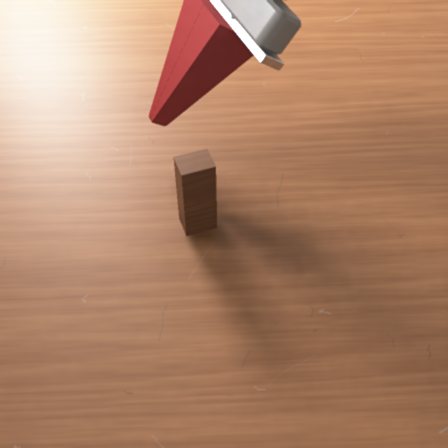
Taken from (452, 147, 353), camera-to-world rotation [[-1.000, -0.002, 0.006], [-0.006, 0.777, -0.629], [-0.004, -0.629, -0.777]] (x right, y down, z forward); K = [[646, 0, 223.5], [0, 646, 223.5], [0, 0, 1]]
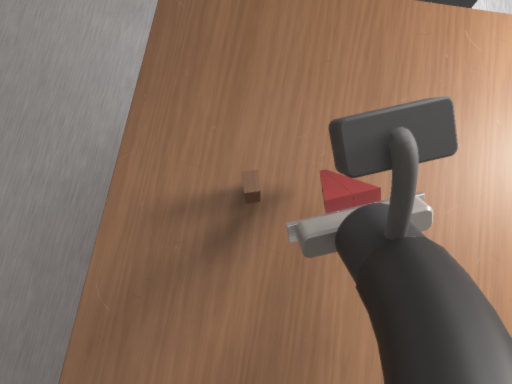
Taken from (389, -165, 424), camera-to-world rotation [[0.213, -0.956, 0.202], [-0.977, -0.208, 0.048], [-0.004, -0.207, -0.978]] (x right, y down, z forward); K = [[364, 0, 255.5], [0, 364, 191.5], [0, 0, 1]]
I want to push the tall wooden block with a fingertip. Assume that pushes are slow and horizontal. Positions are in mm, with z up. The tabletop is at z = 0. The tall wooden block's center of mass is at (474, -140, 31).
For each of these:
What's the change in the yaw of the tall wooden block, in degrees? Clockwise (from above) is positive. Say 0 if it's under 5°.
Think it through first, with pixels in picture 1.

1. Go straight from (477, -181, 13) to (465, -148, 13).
Center of mass: (196, 194)
Path: (193, 167) to (209, 202)
Looking along the push, its line passes 10 mm left of the center of mass.
Pushing on the left turns it clockwise.
Answer: 28
